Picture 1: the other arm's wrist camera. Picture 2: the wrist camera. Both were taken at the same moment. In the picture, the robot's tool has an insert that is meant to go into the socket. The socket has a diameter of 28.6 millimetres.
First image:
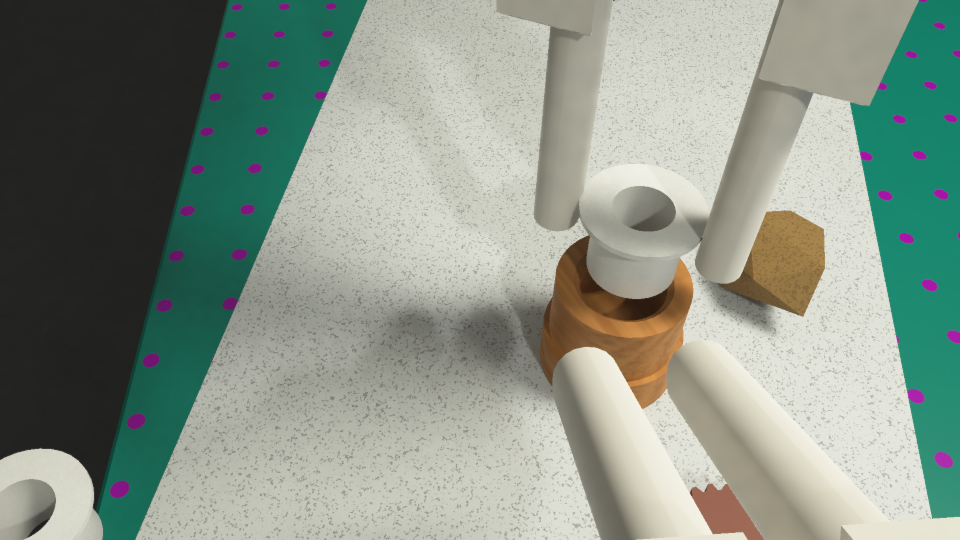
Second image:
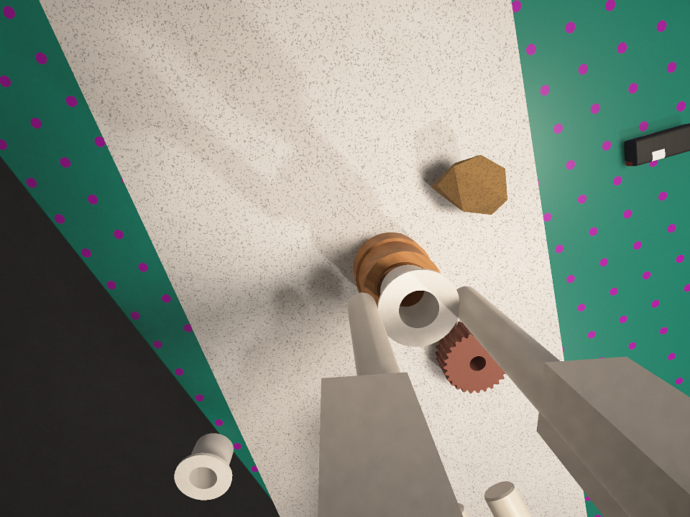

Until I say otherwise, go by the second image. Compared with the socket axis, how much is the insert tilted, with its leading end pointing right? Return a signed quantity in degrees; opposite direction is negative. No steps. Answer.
0

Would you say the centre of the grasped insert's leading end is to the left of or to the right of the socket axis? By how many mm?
right, 0.4 mm

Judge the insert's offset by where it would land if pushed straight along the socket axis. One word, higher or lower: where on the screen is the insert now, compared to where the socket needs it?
higher

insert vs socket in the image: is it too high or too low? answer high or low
high

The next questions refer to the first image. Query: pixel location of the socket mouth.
(624, 281)

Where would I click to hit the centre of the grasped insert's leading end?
(630, 263)

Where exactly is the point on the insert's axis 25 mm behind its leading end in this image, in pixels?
(643, 209)

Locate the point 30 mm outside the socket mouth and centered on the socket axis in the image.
(639, 217)

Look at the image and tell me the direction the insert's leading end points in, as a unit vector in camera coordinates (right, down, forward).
[-0.01, 0.64, 0.77]

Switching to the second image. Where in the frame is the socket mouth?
(403, 290)

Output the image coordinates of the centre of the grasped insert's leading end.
(406, 290)

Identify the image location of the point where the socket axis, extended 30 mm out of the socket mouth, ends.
(417, 312)

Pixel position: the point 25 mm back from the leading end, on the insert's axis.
(418, 309)

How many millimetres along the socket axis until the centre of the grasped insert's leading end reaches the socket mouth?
6.4 mm

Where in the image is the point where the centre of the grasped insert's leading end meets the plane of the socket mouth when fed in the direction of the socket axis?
(404, 286)

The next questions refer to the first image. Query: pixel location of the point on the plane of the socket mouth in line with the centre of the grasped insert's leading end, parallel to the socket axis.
(627, 276)
